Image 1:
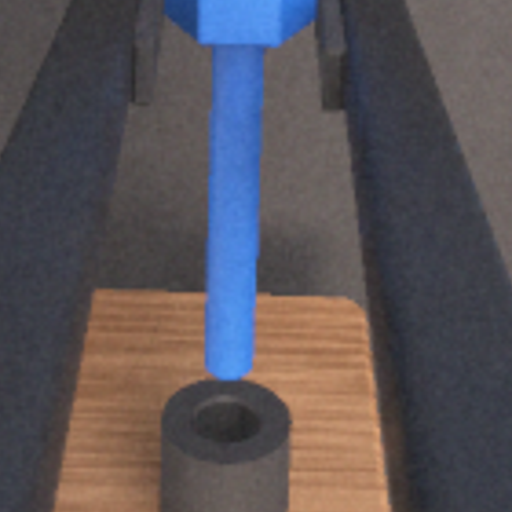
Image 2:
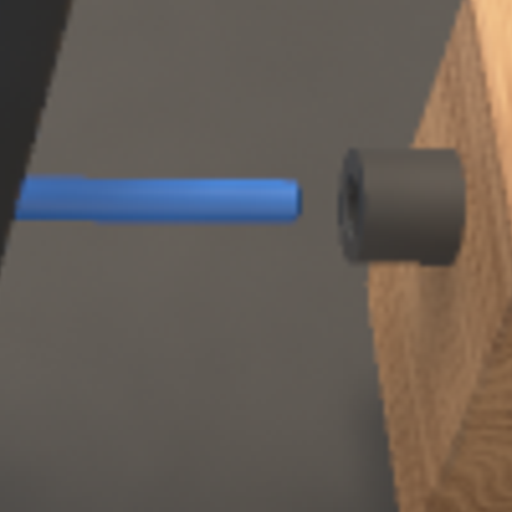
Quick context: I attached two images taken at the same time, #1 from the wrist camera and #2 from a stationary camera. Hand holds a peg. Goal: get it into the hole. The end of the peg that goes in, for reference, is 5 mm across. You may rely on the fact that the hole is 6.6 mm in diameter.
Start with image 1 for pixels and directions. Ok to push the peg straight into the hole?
Yes. It's lined up and straight, so guide it straight in.
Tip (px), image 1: [228, 369]
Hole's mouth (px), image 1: [226, 418]
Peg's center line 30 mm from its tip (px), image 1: [237, 94]
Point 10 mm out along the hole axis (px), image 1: [229, 331]
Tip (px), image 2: [299, 202]
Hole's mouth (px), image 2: [351, 205]
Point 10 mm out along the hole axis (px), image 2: [263, 204]
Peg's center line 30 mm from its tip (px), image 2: [35, 199]
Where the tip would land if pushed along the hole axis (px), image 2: [352, 203]
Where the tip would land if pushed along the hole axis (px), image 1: [226, 422]
